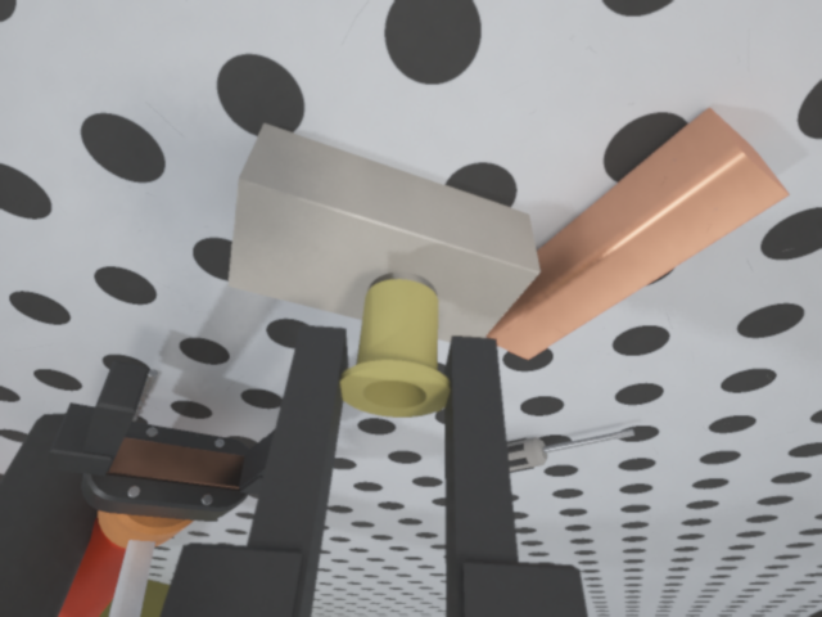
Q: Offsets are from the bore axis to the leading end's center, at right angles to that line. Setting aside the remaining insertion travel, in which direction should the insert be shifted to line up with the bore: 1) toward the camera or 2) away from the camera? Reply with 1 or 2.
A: 2

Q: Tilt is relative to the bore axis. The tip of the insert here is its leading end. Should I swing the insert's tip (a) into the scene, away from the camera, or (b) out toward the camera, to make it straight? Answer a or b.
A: a

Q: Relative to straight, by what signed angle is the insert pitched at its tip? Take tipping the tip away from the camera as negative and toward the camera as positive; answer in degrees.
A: +4°
